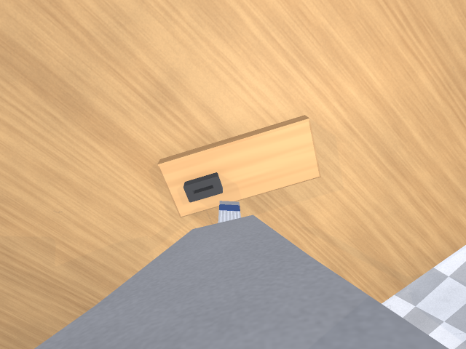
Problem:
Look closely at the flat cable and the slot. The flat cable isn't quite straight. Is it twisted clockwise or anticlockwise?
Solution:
clockwise

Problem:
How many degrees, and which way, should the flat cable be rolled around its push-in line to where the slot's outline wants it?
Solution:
21° counterclockwise.

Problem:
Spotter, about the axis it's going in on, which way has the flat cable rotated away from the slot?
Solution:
Clockwise

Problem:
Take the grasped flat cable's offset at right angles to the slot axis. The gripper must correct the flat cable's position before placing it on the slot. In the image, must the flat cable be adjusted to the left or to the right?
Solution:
To the left

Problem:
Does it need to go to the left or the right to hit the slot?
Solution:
left

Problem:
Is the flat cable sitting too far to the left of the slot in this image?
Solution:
No

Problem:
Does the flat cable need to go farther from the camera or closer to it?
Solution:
Closer to the camera, by 1 mm.

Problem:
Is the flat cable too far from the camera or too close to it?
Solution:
Too far from the camera, by 1 mm.

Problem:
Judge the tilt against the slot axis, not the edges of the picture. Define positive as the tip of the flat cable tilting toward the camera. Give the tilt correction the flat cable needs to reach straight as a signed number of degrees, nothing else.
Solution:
7

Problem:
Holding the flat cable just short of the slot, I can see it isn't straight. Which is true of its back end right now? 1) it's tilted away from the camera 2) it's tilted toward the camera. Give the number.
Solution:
2

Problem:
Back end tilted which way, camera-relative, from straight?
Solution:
Toward the camera.

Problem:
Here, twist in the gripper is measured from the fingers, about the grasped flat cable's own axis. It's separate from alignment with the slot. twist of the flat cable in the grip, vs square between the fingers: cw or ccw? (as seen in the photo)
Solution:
cw

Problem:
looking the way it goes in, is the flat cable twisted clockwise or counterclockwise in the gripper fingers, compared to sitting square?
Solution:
clockwise

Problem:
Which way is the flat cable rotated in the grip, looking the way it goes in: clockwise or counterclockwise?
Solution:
clockwise
